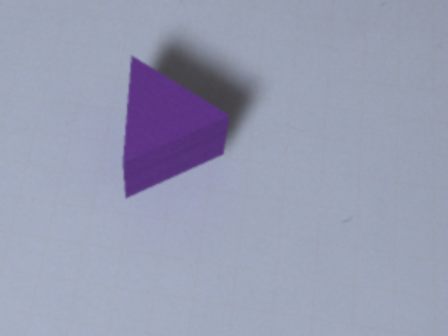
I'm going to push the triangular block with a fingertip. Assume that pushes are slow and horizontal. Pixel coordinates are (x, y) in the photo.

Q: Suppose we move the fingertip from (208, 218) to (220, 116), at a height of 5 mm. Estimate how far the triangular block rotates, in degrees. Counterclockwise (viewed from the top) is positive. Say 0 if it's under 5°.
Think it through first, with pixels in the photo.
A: In the photo, it goes mostly up.
The center of mass is at (160, 130). Projected to the push's height, it's at (160, 145).
The push's line passes right of the center of mass.
Pushing up, right of the center of mass, turns it counterclockwise.
Answer: 46
